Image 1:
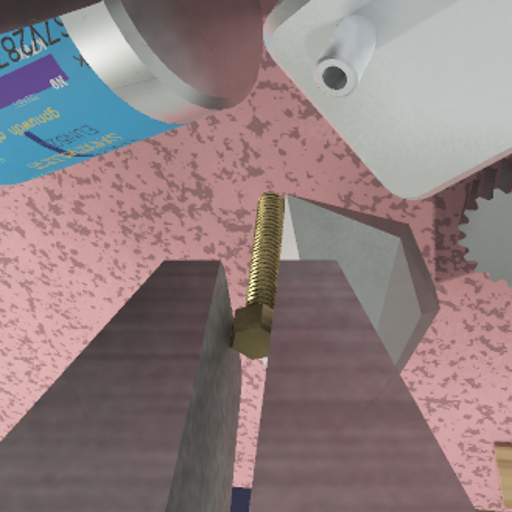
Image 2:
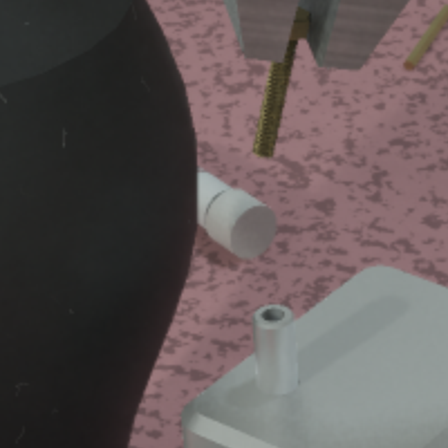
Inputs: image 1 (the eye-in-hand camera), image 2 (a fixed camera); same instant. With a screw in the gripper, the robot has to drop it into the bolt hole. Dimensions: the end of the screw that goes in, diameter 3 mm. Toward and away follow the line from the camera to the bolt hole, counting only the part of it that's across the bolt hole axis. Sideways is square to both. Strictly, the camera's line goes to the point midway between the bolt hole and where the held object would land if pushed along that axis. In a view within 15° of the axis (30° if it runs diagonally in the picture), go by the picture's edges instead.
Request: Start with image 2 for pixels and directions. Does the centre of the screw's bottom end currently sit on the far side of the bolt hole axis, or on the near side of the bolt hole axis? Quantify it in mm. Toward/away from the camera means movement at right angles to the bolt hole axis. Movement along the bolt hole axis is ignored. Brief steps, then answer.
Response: Image 2: leading end at [262, 153], bolt hole at [273, 314]
Image 1: leading end at [271, 201], bolt hole at [334, 78]
Let g be the gap along the axis, d the offset away from image 2's camera, and s the offset to the right in image 2
s ≈ 0.0 mm
In image 2 it looks 21.4 mm out along the axis: 0.83 g + 0.55 d = 21.4
In image 1 it looks 14.5 mm out along the axis: 0.55 g - 0.8 d - 0.24 s = 14.5
Solving: g = 26.0 mm, d = -0.3 mm
So: Near side, 0.3 mm

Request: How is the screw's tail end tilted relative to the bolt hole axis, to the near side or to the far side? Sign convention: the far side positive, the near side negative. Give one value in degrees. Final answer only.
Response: 1

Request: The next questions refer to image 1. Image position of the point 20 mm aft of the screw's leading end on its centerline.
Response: [256, 340]

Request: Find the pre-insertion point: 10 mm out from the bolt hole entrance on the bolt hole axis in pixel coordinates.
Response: [313, 119]

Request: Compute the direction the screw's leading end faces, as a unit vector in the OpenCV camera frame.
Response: [0.00, -0.76, 0.65]

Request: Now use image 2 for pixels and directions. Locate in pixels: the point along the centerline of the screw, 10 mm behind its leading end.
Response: [277, 85]

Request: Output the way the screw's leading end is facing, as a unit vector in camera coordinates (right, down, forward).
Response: [-0.24, 0.76, 0.60]

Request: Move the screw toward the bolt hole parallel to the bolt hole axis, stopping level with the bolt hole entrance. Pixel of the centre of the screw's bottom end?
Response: [273, 316]

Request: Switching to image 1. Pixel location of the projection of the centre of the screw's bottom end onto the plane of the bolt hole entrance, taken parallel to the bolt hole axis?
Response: [334, 81]
